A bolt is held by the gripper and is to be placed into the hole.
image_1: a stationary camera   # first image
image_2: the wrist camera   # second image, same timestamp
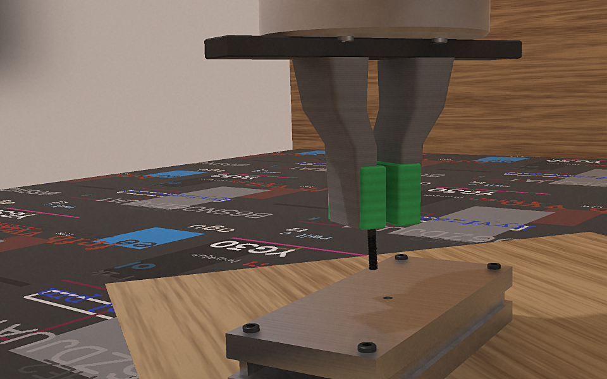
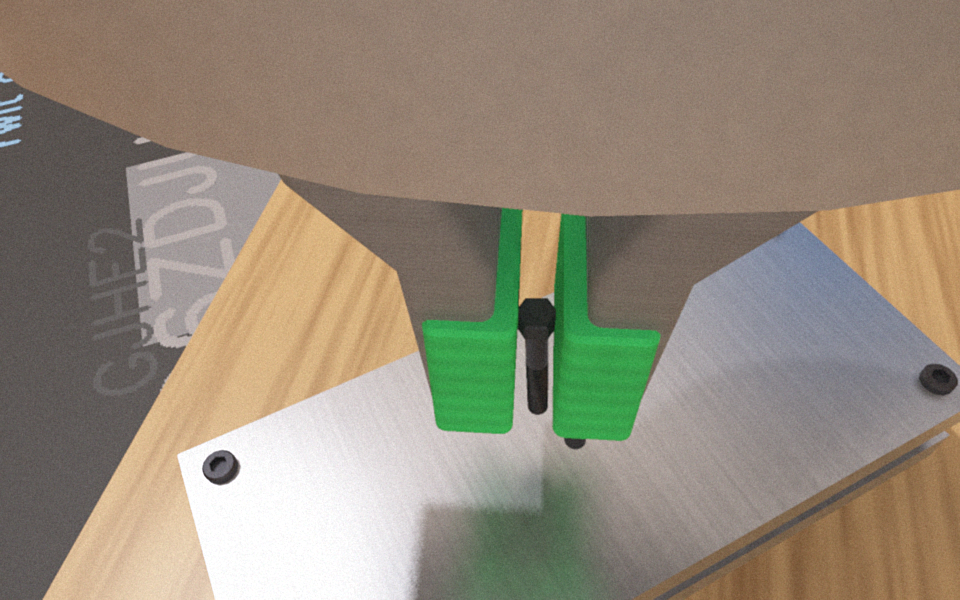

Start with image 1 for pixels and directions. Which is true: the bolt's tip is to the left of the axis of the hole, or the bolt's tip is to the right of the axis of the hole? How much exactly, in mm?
Left, 5 mm
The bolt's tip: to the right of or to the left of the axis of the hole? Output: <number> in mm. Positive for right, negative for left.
-5
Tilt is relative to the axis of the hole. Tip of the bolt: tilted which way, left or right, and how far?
2° to the right
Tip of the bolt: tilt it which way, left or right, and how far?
2° to the left
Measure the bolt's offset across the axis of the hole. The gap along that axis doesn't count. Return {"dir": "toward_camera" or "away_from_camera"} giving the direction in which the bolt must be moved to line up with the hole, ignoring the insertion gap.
{"dir": "away_from_camera"}
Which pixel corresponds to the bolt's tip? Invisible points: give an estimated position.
(373, 269)
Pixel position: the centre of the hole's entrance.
(387, 297)
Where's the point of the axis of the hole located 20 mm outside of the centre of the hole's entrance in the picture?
(386, 239)
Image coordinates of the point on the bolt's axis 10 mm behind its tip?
(371, 239)
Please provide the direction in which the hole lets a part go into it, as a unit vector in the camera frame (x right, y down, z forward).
[0.03, 0.99, 0.14]
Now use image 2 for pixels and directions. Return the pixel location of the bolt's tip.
(537, 406)
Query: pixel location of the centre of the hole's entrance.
(575, 439)
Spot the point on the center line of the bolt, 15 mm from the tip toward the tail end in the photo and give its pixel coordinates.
(536, 345)
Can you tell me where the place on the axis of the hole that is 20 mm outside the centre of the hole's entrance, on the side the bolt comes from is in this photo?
(584, 368)
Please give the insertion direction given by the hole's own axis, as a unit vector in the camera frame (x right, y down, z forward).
[0.04, 0.62, 0.79]
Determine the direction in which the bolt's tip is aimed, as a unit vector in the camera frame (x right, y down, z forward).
[0.07, 0.62, 0.78]
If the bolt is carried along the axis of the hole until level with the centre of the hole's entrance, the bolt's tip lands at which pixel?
(536, 442)
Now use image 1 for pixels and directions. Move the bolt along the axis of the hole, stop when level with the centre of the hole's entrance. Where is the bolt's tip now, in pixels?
(374, 301)
